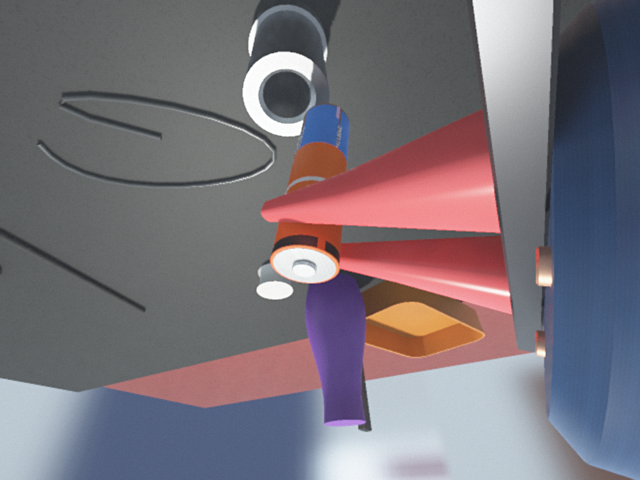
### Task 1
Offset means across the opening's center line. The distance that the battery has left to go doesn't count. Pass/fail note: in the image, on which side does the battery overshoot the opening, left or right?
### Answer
Right
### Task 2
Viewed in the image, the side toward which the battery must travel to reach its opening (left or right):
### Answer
Left
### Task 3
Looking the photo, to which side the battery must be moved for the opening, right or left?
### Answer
Left
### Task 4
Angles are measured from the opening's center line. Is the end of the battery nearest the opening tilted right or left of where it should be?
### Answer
right
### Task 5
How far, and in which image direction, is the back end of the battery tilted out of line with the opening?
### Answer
8.7° to the left
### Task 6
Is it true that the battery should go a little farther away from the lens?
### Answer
No
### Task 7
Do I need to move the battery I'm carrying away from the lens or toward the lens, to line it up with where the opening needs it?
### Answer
I need to move it toward the lens.
